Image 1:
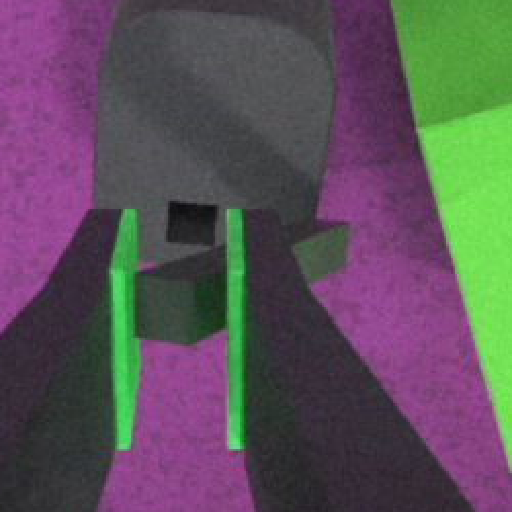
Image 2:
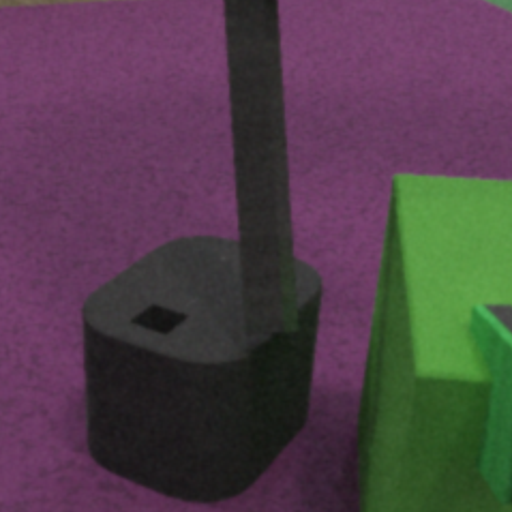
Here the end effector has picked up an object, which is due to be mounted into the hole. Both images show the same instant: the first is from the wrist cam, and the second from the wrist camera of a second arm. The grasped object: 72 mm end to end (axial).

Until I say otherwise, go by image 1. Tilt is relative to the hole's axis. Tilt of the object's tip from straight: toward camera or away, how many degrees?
Away, 27°

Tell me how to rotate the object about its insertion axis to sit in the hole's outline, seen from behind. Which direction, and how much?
Clockwise, 6 degrees

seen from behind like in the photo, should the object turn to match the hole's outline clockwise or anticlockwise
clockwise

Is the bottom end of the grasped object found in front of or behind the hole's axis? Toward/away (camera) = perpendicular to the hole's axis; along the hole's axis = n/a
behind

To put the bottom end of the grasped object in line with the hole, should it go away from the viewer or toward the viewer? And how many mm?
0.8 mm toward

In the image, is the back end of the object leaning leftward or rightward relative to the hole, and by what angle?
Leftward, 18°

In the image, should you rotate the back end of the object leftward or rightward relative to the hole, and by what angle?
Rightward, 18°

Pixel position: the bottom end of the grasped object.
[327, 241]

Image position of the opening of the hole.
[191, 224]

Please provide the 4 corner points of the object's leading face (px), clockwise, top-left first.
[308, 217], [350, 222], [346, 266], [303, 260]

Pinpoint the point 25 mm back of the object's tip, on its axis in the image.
[283, 259]

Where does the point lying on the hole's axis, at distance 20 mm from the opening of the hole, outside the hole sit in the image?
[185, 294]

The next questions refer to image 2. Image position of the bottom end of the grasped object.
[272, 333]

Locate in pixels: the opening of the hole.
[159, 318]

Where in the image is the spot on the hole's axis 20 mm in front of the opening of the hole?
[160, 220]

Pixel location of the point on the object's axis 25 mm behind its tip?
[263, 190]

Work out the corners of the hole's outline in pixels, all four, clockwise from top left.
[128, 321], [152, 303], [189, 315], [166, 334]

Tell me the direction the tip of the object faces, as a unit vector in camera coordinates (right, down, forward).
[0.07, 1.00, 0.05]

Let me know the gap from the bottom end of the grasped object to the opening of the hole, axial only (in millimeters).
3.6

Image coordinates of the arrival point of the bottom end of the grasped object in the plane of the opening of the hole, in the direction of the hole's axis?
[270, 350]

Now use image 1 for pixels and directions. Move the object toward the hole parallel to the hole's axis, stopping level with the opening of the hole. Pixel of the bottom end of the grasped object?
[326, 229]

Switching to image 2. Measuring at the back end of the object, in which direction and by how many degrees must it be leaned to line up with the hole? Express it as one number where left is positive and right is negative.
-7°

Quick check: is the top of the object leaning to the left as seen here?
Yes.
